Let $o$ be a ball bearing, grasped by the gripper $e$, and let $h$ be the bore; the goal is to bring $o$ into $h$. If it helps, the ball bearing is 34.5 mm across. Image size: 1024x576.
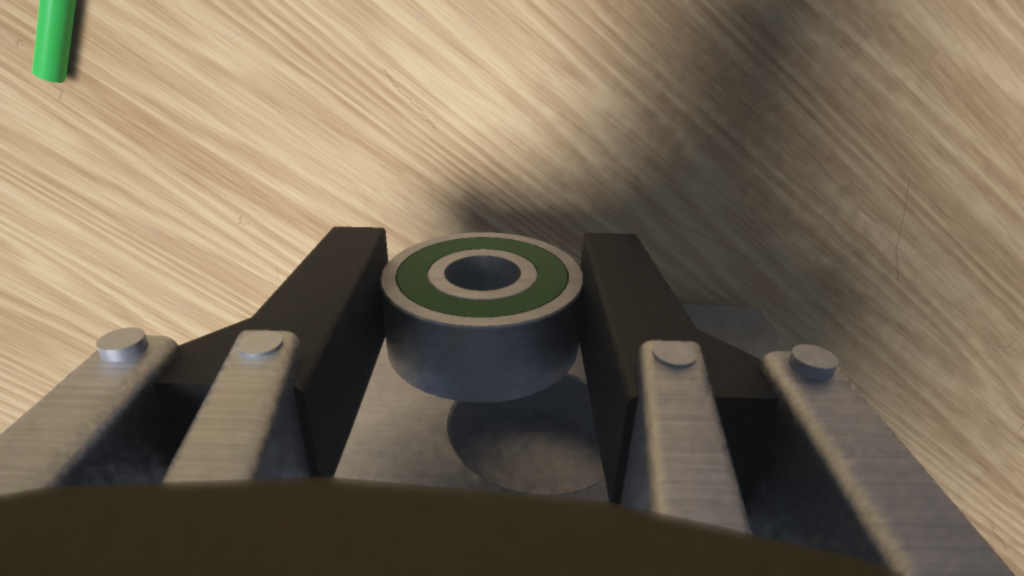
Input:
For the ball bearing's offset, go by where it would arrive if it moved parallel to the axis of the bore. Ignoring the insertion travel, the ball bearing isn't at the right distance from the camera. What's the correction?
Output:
Bring it closer to the camera.
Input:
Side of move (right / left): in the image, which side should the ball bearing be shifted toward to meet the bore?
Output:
Right
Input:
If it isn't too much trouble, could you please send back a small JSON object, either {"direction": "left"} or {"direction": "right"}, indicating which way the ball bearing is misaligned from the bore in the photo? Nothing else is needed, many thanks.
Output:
{"direction": "left"}
